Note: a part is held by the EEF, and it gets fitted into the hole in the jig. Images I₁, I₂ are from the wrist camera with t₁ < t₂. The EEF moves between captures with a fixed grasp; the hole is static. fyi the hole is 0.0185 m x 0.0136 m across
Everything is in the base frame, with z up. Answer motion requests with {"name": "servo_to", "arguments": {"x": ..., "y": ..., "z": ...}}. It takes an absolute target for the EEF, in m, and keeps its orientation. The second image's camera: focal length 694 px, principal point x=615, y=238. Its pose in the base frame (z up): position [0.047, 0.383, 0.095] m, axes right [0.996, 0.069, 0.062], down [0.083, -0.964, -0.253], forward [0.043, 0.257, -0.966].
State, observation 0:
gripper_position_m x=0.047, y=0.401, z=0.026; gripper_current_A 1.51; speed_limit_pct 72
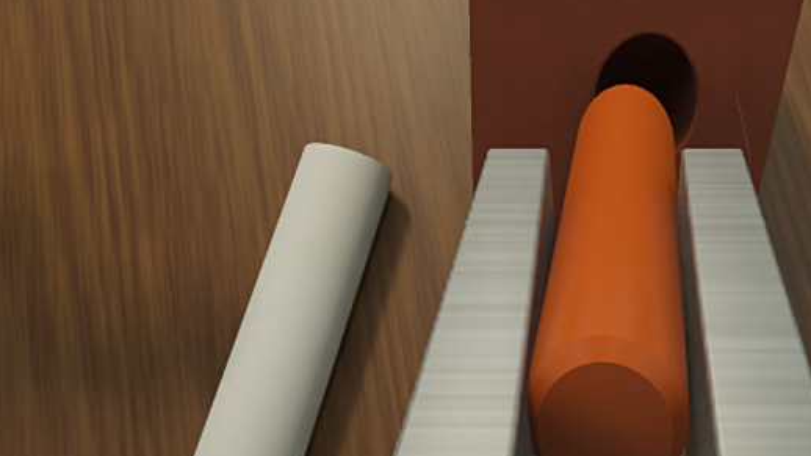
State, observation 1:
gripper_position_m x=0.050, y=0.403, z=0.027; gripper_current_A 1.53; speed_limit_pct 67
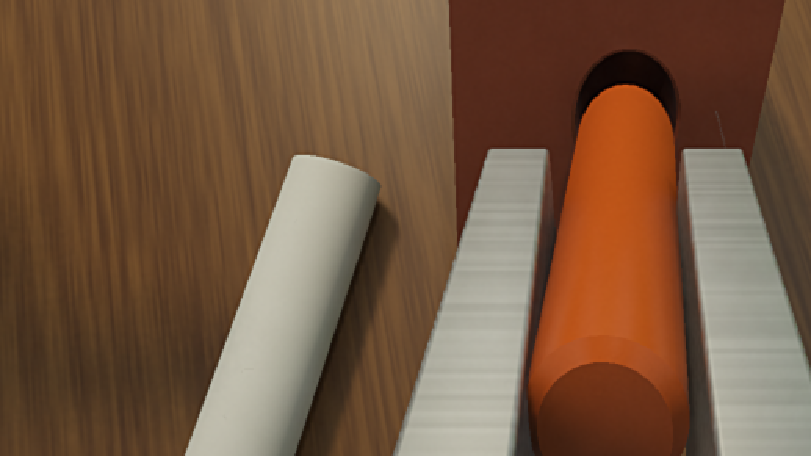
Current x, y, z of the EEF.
x=0.050, y=0.403, z=0.027
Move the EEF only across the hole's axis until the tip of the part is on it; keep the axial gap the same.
{"name": "servo_to", "arguments": {"x": 0.050, "y": 0.403, "z": 0.027}}
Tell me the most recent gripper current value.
1.53 A
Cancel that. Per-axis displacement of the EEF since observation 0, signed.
x=0.003, y=0.002, z=0.001
